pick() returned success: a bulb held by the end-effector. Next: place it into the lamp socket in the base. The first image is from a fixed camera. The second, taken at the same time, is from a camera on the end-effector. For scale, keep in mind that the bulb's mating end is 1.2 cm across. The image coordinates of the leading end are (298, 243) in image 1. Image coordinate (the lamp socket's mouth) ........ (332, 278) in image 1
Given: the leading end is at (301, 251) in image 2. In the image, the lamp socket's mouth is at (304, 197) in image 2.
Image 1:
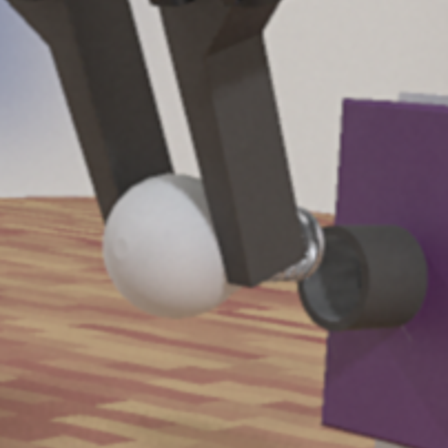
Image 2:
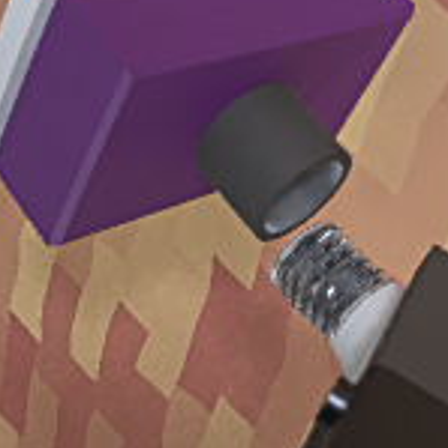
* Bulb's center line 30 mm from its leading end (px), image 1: (151, 247)
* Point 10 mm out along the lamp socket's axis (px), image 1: (285, 280)
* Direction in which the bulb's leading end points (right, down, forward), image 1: [0.65, -0.05, 0.76]
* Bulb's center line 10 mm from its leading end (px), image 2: (355, 306)
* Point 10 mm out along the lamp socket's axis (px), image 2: (353, 252)
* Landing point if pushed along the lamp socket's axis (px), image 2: (271, 216)
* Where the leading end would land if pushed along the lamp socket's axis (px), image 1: (327, 242)
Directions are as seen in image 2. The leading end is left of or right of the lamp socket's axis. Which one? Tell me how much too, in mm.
Left, 5.0 mm
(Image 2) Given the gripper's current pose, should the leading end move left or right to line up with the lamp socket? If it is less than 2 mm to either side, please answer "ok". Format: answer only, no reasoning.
Right
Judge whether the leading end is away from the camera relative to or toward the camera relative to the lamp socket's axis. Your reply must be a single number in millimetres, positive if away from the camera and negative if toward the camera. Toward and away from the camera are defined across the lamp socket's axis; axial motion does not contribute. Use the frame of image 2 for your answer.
-2.9
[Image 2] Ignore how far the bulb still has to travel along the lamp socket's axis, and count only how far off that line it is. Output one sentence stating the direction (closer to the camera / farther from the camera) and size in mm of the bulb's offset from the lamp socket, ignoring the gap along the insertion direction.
The bulb is 2.9 mm closer to the camera.
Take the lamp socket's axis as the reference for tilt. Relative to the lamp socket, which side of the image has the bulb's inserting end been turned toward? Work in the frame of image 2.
Left
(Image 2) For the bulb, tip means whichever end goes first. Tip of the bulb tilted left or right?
Left
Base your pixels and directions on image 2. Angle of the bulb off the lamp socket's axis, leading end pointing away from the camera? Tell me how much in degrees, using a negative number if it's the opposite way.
2
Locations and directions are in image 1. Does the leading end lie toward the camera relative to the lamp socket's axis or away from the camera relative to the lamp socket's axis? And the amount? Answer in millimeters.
Away, 0.9 mm
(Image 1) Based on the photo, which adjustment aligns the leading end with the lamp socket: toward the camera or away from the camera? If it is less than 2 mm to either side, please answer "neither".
neither
